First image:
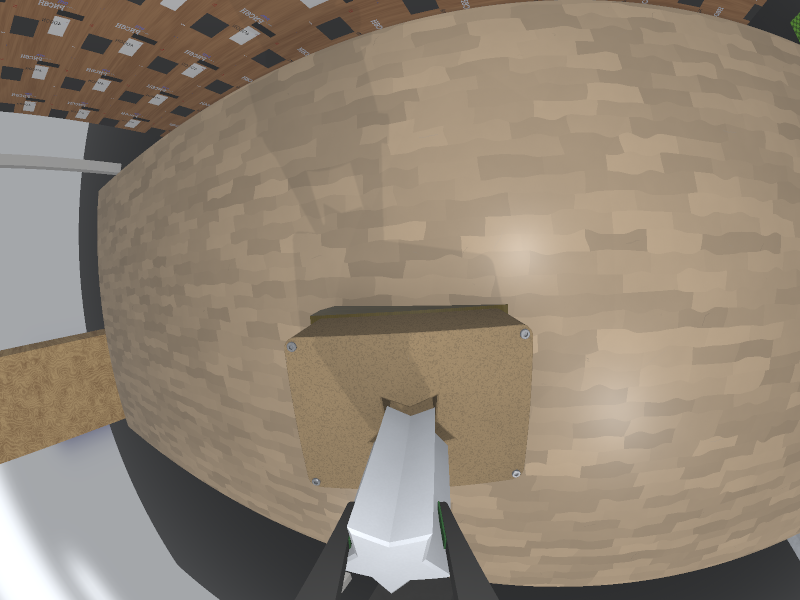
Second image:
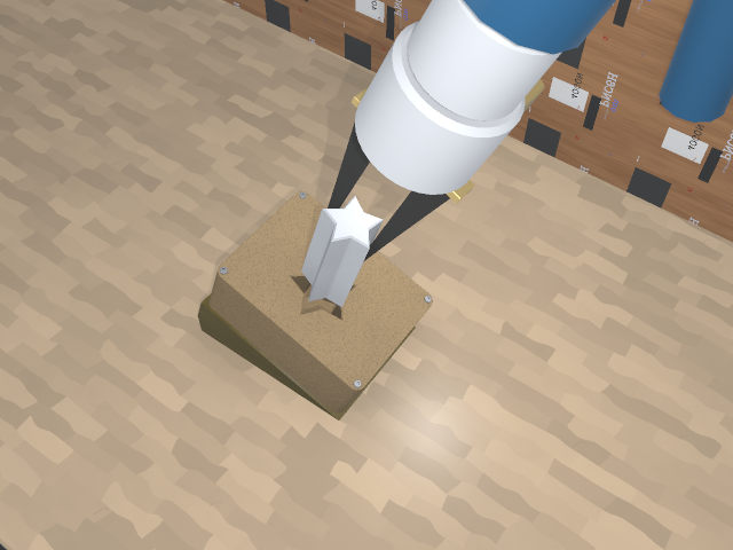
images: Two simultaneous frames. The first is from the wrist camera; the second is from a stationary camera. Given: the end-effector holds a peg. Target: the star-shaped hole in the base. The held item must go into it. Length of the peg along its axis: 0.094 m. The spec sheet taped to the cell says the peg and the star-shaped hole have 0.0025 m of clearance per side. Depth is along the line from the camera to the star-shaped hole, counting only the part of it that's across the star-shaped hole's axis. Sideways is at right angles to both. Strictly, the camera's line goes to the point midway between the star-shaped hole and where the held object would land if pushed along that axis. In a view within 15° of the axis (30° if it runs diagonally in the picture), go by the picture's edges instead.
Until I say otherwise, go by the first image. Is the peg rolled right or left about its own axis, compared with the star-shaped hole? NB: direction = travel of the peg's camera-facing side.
right
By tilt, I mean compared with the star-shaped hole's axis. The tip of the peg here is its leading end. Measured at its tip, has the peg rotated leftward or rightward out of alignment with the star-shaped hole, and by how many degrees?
Rightward, 3°
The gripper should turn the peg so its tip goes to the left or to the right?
So the tip goes to the left.
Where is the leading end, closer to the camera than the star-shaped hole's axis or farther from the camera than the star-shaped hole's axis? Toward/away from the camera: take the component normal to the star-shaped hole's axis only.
closer
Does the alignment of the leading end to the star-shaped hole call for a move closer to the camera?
no
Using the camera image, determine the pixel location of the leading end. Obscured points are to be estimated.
(410, 433)
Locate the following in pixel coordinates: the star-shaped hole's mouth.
(411, 430)
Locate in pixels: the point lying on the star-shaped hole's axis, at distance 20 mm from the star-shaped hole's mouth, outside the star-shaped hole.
(411, 447)
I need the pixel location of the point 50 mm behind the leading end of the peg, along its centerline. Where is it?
(402, 488)
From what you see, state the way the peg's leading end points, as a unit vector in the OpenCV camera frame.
[0.10, -0.09, 0.99]
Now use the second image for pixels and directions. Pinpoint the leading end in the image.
(327, 284)
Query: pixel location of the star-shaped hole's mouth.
(323, 290)
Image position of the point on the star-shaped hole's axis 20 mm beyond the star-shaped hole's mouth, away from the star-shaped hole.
(329, 279)
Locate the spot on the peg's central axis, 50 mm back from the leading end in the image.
(339, 253)
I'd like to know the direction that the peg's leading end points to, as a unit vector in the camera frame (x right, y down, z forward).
[-0.23, 0.46, 0.86]
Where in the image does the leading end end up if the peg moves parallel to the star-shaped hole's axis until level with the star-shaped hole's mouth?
(324, 288)
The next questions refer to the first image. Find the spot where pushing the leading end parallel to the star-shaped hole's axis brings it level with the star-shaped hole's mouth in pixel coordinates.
(411, 426)
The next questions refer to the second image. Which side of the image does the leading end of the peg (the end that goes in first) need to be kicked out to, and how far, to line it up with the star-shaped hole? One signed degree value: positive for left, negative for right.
3°
